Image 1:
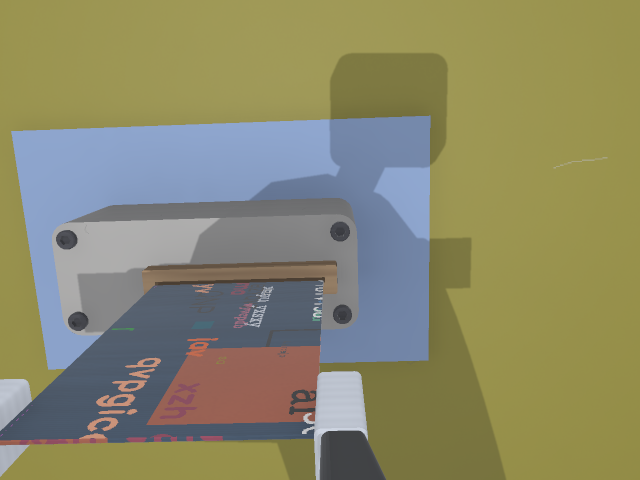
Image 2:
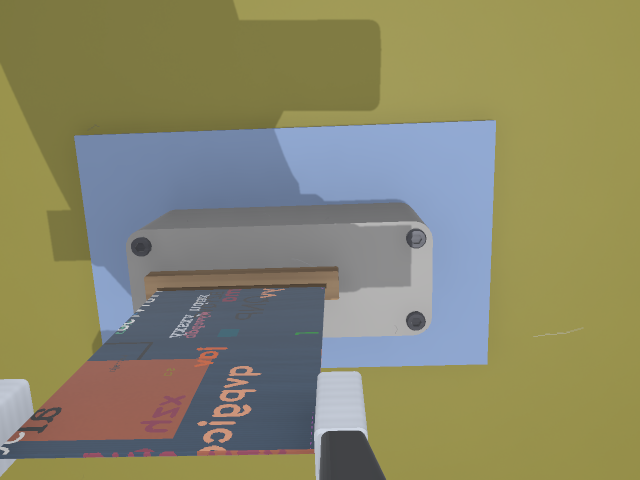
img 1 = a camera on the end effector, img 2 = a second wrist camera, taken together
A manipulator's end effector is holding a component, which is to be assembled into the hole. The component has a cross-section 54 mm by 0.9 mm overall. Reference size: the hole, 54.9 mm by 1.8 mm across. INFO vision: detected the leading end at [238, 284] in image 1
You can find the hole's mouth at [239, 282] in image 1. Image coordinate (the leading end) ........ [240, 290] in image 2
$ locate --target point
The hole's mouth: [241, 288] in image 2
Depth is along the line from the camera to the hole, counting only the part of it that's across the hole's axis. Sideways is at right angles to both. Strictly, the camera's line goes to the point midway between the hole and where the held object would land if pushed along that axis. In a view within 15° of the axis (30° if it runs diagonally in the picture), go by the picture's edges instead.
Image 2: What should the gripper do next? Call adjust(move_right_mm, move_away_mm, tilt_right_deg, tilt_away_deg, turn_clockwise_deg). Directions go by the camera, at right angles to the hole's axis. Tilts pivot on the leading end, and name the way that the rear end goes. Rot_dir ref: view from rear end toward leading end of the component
adjust(0.0, 0.0, 0, 0, 0)
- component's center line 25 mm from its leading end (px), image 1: [223, 311]
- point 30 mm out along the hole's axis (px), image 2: [223, 323]
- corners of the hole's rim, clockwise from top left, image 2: [158, 287], [324, 283], [324, 288], [159, 293]
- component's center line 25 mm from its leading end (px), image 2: [225, 319]
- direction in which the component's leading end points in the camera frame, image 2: [0.03, -0.23, 0.97]
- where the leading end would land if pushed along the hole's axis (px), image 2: [241, 288]
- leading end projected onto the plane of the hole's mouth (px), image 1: [239, 282]
